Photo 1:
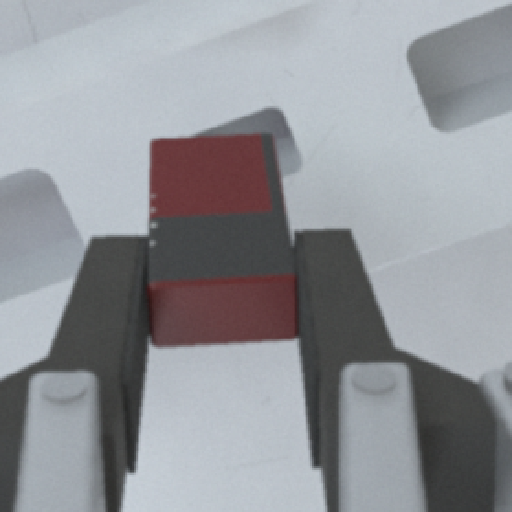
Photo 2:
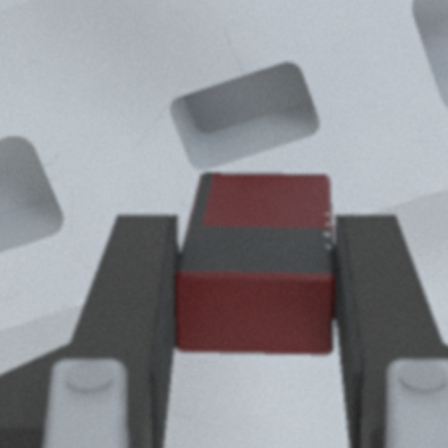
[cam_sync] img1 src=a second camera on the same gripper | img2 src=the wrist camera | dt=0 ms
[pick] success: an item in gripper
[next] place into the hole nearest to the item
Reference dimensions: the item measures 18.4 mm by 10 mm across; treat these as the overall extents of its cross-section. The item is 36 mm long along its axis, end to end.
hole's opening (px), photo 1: (233, 158)
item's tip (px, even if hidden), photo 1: (213, 162)
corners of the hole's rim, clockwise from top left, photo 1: (158, 147), (279, 103), (306, 169), (187, 211)
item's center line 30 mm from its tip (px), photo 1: (222, 286)
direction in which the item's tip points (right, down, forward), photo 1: [-0.05, -0.40, 0.91]
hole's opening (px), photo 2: (244, 116)
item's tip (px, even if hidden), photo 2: (264, 205)
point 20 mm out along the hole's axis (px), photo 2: (242, 171)
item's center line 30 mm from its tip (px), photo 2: (255, 294)
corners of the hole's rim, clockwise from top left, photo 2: (165, 101), (297, 57), (324, 132), (194, 174)
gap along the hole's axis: 16 mm
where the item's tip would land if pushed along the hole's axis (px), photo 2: (265, 159)
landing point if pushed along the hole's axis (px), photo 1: (212, 119)
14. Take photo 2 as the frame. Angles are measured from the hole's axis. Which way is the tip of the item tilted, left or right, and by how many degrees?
Right, 2 degrees
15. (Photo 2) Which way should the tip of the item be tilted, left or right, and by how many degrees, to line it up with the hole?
Left, 2 degrees
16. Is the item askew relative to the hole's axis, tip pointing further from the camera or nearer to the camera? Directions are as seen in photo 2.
further
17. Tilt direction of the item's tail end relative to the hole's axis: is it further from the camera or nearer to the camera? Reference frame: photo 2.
nearer
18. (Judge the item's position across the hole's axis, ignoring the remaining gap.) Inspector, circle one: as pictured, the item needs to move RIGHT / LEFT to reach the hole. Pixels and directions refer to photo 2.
Left
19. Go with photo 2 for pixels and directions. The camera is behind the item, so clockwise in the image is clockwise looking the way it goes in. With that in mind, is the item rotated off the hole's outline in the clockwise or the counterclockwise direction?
It's rotated off in the clockwise direction.
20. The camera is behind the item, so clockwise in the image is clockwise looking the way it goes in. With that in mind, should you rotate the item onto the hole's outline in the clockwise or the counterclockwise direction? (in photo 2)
Rotate it in the counterclockwise direction.
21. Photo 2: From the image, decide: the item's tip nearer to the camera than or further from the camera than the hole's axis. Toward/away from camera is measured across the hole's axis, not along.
further
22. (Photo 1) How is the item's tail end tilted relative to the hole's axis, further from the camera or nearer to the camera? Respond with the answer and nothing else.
further
